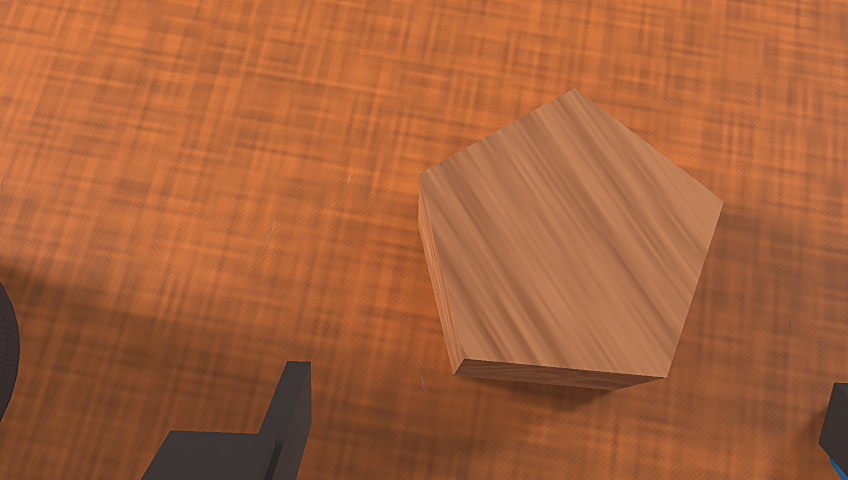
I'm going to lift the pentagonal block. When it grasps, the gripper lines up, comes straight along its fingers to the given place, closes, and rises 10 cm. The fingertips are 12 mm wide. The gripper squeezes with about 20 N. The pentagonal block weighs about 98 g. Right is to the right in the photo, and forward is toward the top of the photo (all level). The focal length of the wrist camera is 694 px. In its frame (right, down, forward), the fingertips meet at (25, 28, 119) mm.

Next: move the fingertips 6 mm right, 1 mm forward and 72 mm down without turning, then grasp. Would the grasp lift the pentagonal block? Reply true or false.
false

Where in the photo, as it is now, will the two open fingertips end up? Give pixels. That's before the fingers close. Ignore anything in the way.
(371, 405) and (695, 417)

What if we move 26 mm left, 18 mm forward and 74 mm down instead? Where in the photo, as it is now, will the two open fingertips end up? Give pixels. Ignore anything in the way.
(256, 342) and (570, 354)

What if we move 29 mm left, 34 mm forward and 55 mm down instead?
(233, 271) and (571, 284)

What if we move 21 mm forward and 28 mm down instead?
(333, 300) and (736, 316)

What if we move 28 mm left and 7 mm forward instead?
(154, 349) and (660, 369)
